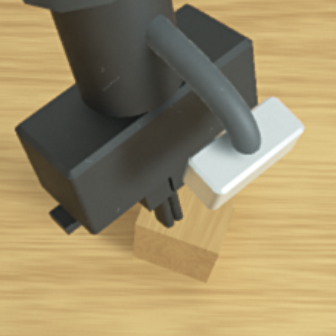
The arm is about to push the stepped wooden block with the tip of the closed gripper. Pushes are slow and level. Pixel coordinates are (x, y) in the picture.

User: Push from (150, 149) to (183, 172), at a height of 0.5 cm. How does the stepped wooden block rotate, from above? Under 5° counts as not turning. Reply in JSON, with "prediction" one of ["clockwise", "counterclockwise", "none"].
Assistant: {"prediction": "clockwise"}
